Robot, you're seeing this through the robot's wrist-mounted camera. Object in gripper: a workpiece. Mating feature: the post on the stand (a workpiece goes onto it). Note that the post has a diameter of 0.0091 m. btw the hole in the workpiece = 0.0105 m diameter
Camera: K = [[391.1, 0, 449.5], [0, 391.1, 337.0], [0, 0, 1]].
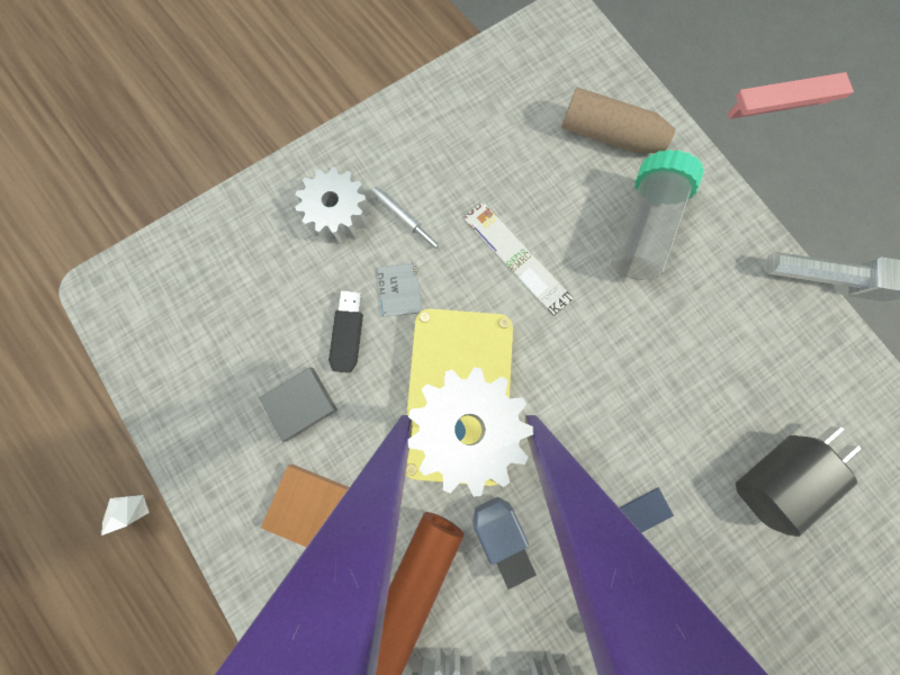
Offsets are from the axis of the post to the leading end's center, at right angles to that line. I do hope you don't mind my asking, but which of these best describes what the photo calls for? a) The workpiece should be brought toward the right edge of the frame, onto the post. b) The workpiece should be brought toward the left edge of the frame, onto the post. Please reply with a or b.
b
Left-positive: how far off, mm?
-5.1 mm
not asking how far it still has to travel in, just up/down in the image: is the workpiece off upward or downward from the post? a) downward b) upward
b
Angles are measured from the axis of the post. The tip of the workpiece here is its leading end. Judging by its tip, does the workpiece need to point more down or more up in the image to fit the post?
up
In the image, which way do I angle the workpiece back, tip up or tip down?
Tip up
